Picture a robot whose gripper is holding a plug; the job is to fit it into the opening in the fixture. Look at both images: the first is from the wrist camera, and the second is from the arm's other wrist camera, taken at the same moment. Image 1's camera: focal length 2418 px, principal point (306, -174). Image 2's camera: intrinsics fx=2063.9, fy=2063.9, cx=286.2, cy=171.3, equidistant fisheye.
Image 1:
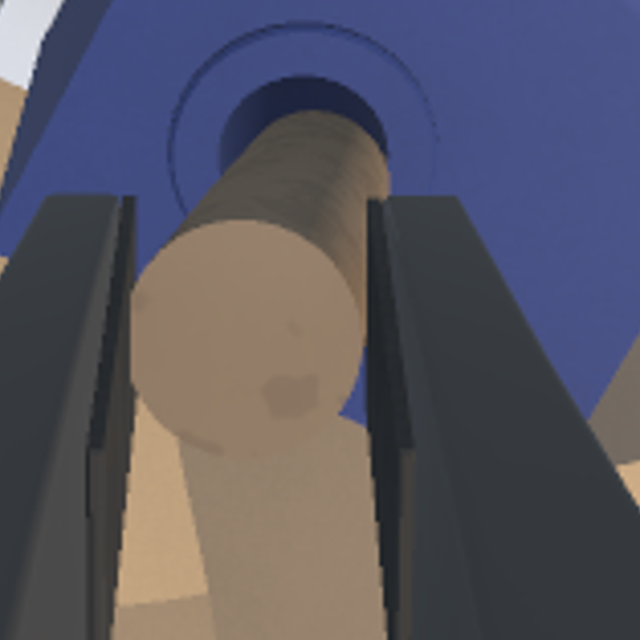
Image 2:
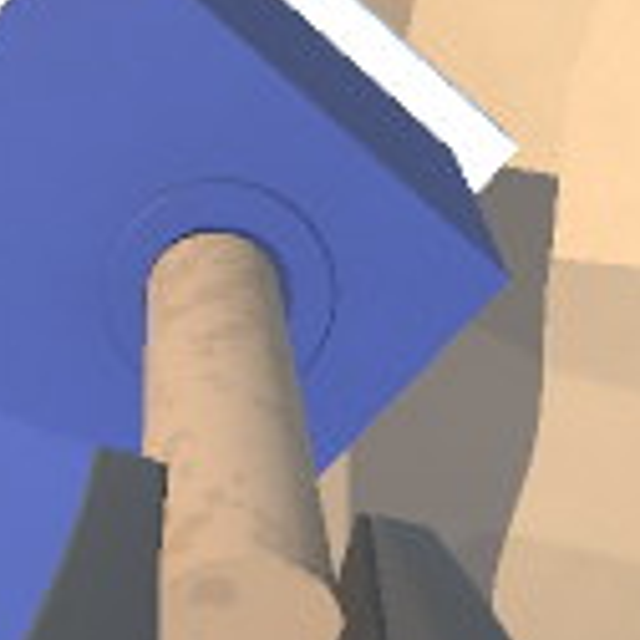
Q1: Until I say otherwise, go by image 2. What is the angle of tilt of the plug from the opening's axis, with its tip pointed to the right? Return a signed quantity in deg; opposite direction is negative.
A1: -4

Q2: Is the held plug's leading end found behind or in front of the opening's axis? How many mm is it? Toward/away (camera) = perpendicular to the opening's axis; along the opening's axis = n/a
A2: in front, 1.3 mm

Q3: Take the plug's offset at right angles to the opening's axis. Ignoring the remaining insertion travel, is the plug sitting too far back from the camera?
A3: No.

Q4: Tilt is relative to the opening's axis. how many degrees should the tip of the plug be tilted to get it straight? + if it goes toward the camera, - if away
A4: -12°

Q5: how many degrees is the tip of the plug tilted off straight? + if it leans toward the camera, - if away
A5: +12°
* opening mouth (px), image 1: (303, 156)
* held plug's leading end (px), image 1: (314, 185)
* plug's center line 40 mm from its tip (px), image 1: (253, 315)
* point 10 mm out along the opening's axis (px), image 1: (305, 208)
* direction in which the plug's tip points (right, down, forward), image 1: [0.09, -0.03, 1.00]
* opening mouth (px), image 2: (219, 296)
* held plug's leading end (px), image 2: (213, 291)
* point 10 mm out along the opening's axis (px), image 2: (217, 333)
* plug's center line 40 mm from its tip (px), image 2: (238, 584)
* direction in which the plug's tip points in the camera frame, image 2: [-0.07, -0.43, 0.90]
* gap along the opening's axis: 2.7 mm
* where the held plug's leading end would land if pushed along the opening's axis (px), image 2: (213, 281)
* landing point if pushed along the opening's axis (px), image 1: (314, 171)
